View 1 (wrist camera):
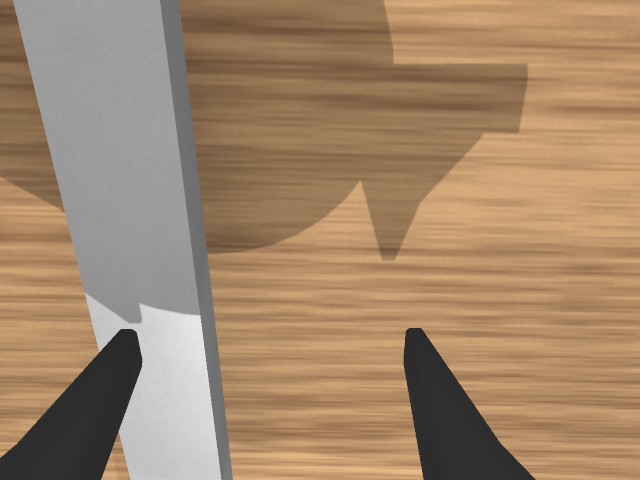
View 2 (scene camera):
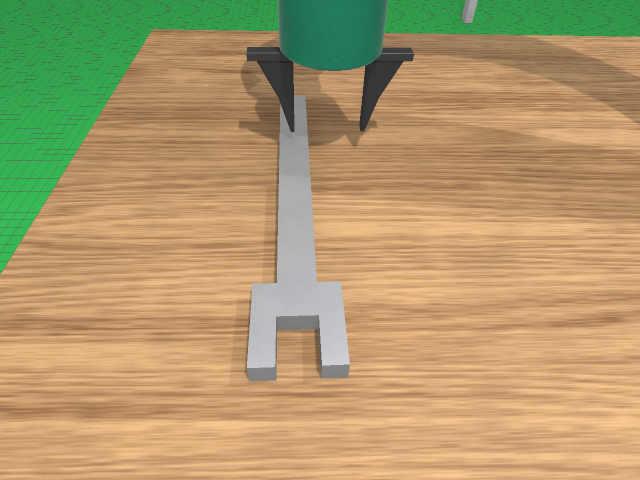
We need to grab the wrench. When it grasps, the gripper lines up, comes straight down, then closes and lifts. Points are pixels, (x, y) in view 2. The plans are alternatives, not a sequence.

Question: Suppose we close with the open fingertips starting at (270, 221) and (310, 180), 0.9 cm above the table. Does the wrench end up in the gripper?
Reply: No

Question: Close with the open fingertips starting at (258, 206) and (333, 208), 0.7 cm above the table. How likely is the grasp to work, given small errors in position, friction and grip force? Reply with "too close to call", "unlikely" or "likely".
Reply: likely

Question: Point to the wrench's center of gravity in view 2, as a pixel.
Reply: (295, 208)

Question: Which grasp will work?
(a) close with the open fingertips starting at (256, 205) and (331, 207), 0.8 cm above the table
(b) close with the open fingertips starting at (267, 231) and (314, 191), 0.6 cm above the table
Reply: (a)

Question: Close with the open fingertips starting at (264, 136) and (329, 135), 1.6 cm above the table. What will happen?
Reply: The fingers miss it, and close on air.
